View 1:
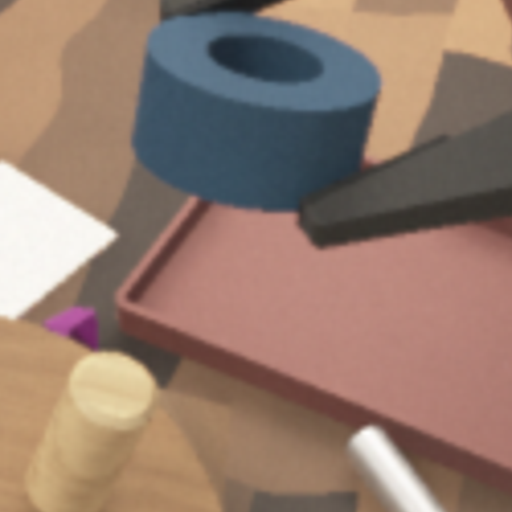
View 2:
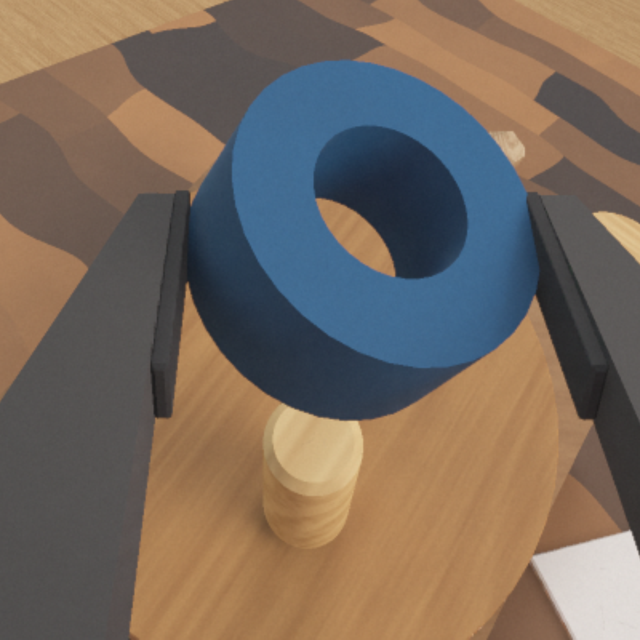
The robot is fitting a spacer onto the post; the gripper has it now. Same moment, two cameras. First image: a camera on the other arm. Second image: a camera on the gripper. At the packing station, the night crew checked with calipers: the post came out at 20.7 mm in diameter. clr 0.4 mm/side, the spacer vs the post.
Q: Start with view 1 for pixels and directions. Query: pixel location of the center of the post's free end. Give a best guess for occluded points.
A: (117, 385)
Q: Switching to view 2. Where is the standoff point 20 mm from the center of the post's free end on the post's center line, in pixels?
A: (317, 404)
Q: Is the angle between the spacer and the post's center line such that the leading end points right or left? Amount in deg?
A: 20° left
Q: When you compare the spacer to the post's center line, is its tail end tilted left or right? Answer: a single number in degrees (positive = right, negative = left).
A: 20
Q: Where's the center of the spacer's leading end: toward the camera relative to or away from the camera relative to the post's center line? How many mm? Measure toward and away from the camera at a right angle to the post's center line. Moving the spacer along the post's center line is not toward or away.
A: 1.4 mm toward
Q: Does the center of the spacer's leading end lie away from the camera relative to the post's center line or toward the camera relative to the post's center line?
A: Toward
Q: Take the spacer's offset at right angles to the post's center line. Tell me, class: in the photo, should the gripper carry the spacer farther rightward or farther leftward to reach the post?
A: It should carry it farther rightward.
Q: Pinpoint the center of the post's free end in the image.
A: (313, 439)
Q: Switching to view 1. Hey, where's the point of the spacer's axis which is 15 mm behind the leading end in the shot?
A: (260, 84)
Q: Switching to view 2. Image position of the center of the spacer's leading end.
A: (327, 266)
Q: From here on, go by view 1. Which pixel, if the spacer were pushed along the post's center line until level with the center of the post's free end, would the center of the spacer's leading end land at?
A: (124, 388)
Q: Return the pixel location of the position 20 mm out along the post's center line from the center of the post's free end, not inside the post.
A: (143, 333)
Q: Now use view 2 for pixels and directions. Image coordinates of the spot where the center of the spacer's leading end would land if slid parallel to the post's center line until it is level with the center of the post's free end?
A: (307, 445)
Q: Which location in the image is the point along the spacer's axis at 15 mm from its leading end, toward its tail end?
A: (373, 217)
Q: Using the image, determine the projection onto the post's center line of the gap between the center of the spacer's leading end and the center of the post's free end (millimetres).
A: 77.3
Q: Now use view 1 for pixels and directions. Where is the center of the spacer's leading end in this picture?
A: (245, 156)
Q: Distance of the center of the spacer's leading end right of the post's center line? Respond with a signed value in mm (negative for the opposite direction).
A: 1.8
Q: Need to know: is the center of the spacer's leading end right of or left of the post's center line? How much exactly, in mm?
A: 1.8 mm right
